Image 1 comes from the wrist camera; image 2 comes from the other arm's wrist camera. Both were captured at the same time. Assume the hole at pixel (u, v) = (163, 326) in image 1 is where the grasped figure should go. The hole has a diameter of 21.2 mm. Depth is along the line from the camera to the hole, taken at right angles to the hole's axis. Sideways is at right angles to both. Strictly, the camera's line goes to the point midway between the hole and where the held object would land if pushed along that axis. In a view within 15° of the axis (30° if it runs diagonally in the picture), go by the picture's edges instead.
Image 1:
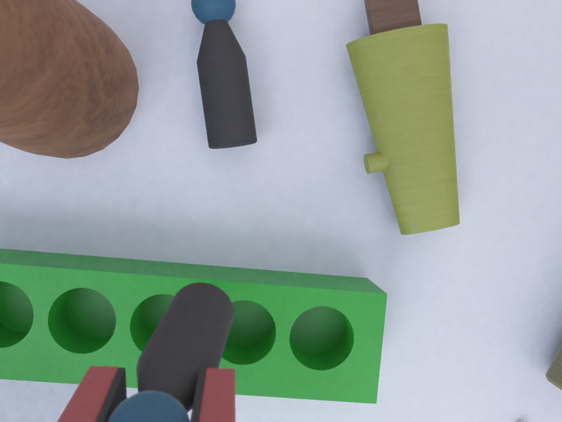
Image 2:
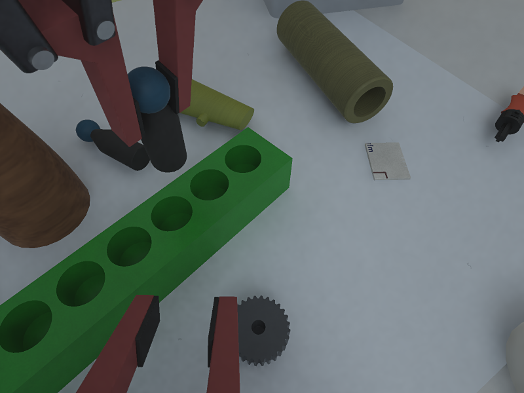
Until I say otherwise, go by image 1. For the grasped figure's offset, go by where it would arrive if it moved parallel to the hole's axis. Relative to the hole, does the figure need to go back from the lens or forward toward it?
Back from the lens, 16.3 mm.

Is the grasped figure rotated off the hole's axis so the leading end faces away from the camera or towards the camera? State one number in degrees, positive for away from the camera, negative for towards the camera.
-15

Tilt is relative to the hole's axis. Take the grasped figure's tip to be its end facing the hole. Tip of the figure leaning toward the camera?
Yes
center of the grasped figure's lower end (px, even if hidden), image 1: [202, 310]
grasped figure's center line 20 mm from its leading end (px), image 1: [186, 349]
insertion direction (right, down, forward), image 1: [-0.06, -0.05, 1.00]
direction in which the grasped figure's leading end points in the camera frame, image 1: [0.06, -0.28, 0.96]
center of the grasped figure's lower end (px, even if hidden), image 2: [168, 156]
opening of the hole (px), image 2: [171, 213]
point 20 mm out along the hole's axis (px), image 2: [162, 190]
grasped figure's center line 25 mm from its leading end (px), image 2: [159, 129]
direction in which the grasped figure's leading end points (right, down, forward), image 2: [-0.11, 0.35, 0.93]
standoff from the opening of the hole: 23.2 mm
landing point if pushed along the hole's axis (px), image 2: [178, 184]
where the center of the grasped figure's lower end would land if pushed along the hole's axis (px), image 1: [209, 293]

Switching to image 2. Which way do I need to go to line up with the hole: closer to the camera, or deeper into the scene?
Closer to the camera.

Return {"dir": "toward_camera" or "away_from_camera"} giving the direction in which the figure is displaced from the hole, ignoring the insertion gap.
{"dir": "away_from_camera"}
